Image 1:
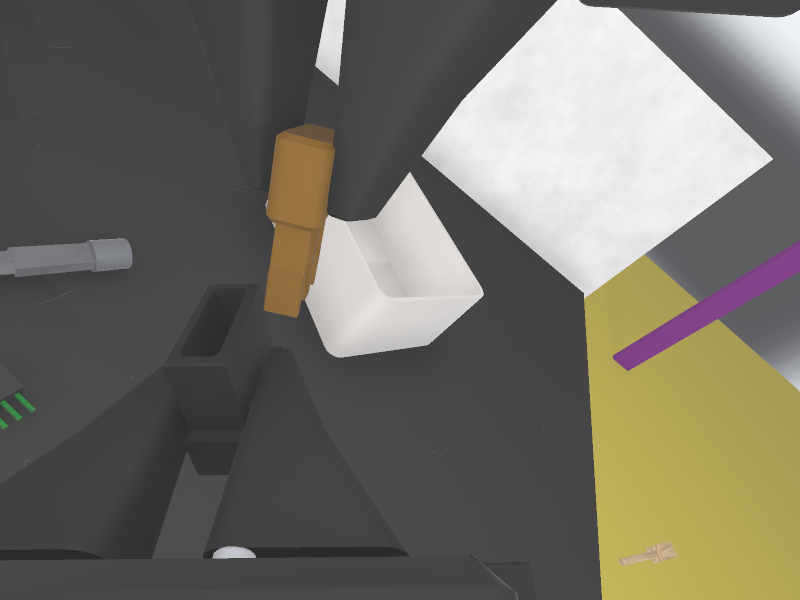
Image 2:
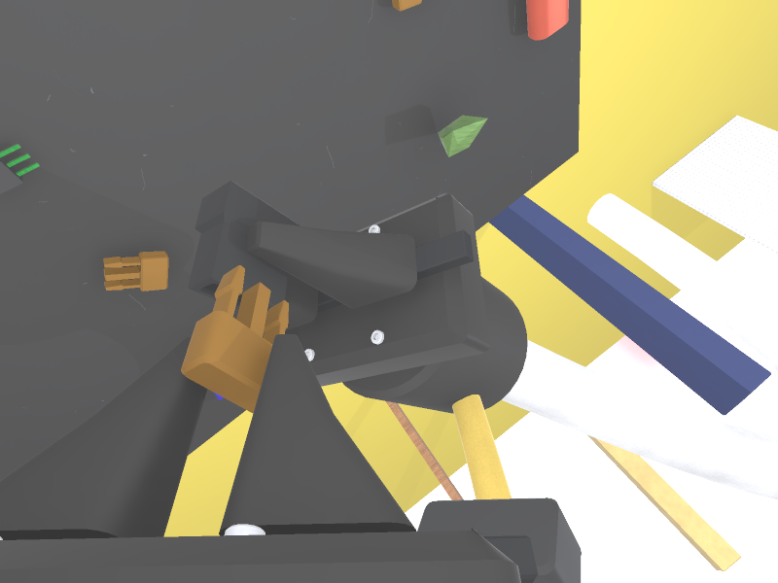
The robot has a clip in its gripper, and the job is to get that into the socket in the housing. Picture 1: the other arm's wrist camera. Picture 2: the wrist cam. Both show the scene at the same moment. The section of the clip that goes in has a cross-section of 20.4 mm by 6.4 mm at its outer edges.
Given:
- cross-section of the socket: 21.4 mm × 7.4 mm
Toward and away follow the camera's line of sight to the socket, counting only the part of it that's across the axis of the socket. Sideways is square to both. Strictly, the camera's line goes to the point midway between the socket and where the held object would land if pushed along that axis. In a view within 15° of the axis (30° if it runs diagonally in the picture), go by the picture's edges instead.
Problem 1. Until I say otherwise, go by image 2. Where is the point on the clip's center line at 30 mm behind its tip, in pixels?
(237, 383)
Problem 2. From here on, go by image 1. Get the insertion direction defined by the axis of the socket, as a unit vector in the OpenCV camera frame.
[0.01, 0.80, 0.60]
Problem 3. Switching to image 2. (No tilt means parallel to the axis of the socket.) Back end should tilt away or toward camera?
away
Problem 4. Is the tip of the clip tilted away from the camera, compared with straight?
Yes
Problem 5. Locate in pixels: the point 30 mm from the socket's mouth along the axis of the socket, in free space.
(218, 400)
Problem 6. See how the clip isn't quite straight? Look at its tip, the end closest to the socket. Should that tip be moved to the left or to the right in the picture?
Left
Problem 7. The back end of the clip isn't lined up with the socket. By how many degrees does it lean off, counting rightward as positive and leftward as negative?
-2°
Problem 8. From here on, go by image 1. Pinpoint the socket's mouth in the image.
(215, 319)
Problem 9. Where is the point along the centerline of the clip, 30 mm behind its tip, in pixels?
(315, 145)
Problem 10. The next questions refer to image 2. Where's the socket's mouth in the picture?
(237, 299)
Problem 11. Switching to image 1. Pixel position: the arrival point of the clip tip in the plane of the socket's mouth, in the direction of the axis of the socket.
(293, 306)
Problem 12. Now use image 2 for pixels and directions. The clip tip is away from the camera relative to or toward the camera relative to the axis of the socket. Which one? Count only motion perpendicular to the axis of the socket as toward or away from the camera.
Toward
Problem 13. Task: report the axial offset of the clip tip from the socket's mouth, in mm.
2.9 mm
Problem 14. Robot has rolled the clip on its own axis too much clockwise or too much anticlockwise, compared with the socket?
clockwise
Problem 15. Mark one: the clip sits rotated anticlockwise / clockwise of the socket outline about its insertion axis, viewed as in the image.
clockwise
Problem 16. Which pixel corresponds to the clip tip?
(257, 290)
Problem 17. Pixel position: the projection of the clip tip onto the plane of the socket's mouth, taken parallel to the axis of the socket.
(258, 280)
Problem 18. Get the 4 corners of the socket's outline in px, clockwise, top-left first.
(198, 289), (213, 282), (273, 309), (258, 314)
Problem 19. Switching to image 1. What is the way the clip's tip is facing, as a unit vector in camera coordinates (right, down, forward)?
[-0.24, 0.89, 0.39]
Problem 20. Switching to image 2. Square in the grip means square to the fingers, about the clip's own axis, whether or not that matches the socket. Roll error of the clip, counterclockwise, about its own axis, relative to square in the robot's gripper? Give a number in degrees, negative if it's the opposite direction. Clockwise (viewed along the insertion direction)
32
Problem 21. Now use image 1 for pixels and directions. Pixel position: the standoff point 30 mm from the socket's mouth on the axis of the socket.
(169, 176)
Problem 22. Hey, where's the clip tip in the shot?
(291, 294)
